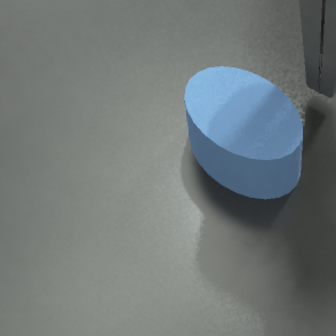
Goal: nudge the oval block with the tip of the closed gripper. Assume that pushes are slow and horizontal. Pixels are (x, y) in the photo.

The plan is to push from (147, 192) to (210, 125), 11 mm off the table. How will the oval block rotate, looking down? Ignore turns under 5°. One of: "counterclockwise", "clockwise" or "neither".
clockwise
